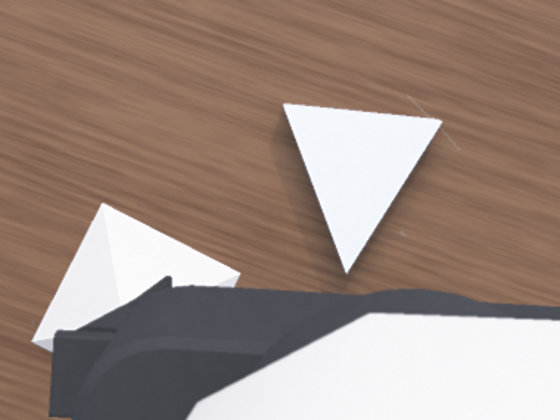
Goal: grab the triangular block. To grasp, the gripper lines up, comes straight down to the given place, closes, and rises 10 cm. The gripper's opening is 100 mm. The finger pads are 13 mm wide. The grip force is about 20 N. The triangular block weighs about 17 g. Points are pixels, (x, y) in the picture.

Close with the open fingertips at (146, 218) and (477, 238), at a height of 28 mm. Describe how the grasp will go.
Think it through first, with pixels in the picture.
Way in: clear.
Between the pads: nothing. They close 13 mm short of it.
Answer: The fingers miss it, and close on air.
